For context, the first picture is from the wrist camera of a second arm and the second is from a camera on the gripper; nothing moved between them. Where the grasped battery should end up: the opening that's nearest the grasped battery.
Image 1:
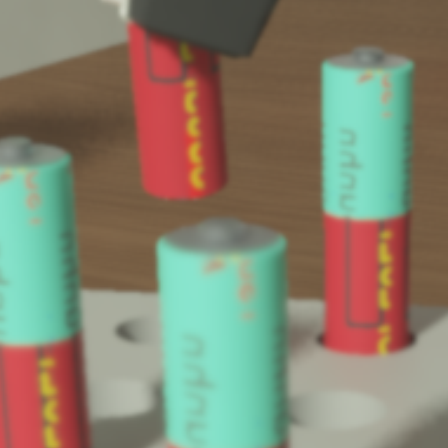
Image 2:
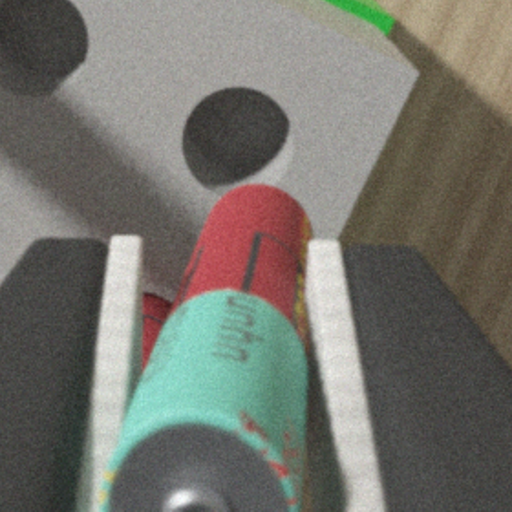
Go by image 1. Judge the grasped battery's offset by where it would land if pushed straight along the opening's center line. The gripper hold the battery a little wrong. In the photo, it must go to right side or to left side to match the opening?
Left side
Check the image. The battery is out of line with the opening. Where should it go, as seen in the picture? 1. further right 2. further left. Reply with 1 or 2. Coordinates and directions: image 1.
2
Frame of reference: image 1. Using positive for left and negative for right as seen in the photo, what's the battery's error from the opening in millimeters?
-3.5 mm
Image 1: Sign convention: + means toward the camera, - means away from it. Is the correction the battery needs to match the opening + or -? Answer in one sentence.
The correction is +.
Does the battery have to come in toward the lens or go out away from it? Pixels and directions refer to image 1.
in
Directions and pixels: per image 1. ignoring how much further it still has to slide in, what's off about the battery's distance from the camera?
it's too far
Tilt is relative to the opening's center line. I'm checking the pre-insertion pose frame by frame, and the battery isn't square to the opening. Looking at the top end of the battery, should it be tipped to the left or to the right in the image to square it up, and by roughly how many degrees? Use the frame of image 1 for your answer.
To the right, about 2°
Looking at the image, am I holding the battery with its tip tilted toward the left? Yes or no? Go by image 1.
No
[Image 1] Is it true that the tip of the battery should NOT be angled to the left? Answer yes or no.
no
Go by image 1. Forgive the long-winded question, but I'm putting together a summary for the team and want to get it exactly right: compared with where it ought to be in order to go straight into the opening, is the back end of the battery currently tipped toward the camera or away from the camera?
Toward
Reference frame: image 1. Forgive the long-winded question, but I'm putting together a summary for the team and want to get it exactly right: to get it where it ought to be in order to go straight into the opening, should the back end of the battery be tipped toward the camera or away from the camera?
Away
